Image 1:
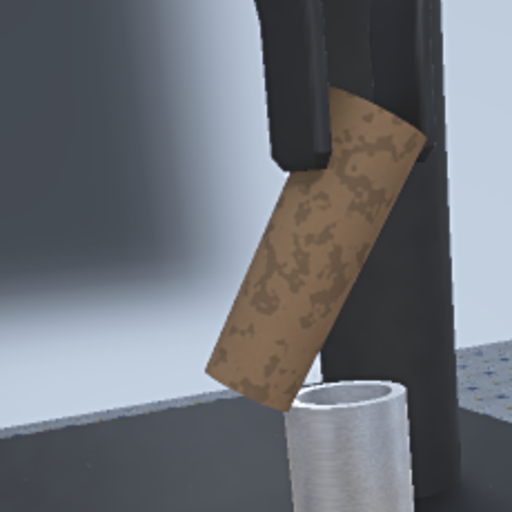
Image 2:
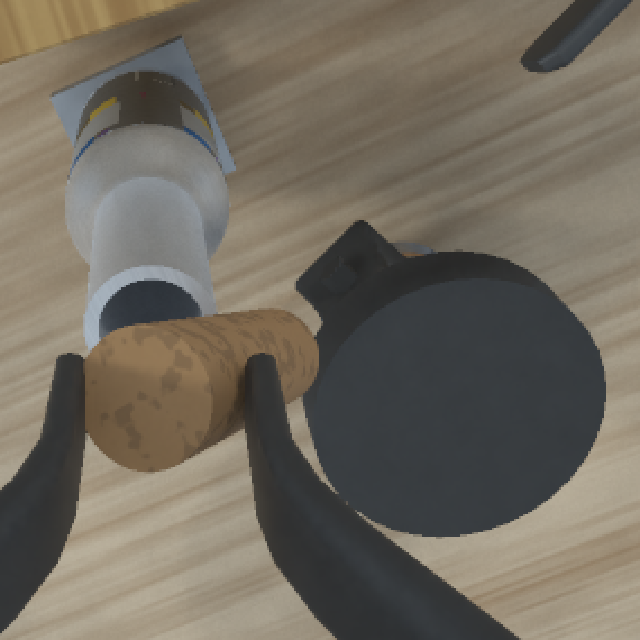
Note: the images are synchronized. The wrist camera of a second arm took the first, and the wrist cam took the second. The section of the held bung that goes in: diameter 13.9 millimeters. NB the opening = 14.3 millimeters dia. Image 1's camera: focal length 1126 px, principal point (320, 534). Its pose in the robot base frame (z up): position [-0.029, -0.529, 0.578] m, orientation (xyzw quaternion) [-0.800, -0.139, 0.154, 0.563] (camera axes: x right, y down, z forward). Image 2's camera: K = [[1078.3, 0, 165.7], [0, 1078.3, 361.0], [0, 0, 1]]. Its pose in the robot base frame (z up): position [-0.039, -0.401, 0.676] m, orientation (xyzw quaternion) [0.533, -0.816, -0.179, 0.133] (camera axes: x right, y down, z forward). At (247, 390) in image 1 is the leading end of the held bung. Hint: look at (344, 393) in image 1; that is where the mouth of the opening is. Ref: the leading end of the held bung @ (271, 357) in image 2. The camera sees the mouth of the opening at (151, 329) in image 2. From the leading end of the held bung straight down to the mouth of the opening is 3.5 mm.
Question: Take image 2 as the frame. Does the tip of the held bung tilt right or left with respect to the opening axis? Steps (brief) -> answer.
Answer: Tip at (271, 357)
30 mm back along its center line: (183, 385)
If it were straight, that would be at (303, 476)
The difference has a component of 104.4 px left
At about 9.29 px/mm, that's 104.4 / 9.29 = 11.2 mm
Its back end leans asin(11.2 / 30) = 22° that way, so its tip points right
Answer: right
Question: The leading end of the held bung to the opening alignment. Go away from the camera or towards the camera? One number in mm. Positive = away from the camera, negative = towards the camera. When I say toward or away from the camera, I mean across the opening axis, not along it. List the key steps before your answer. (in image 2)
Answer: Image 2: tip at (271, 357), opening at (151, 329)
Image 1: tip at (247, 390), opening at (344, 393)
Let g be the gap along the axis, d the offset away from image 2's camera, and s the offset to the right in image 2
s ≈ 15.3 mm
In image 2 it looks 4.3 mm out along the axis: 0.41 g + 0.91 d - 0.12 s = 4.3
In image 1 it looks 1.7 mm out along the axis: 0.98 g + 0.12 d - 0.16 s = 1.7
Solving: g = 3.6 mm, d = 5.1 mm
Answer: -5.1
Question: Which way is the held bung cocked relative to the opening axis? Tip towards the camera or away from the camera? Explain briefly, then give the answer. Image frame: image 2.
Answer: Tip at (271, 357)
30 mm back along its center line: (183, 385)
If it were straight, that would be at (303, 476)
The difference has a component of 87.3 px towards the camera
At about 8.06 px/mm, that's 87.3 / 8.06 = 10.8 mm
Its back end leans asin(10.8 / 30) = 21° that way, so its tip points away from the camera
Answer: away
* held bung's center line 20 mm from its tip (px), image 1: (309, 257)
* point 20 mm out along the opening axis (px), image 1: (332, 255)
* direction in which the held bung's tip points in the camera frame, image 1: [-0.44, 0.87, 0.22]
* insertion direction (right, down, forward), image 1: [0.09, 0.94, 0.32]
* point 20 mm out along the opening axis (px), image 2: (153, 398)
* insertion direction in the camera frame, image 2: [-0.03, -0.43, 0.90]
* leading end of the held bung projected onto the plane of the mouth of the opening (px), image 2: (268, 345)
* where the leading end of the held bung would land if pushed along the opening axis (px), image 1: (250, 415)
